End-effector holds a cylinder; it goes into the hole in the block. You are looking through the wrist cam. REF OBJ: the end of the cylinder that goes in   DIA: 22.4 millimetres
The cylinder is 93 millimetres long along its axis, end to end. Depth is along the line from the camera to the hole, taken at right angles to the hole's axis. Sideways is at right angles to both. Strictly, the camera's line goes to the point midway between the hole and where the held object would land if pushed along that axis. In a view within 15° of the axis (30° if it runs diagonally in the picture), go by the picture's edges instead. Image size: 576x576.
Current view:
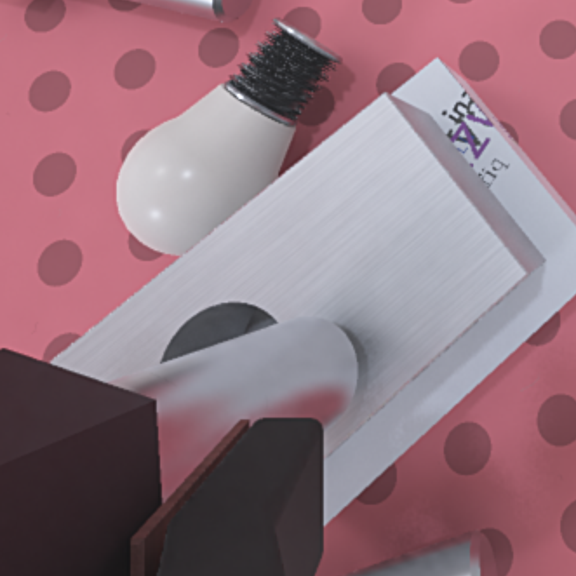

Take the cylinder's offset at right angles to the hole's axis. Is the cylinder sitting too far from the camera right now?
No
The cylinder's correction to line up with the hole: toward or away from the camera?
Away
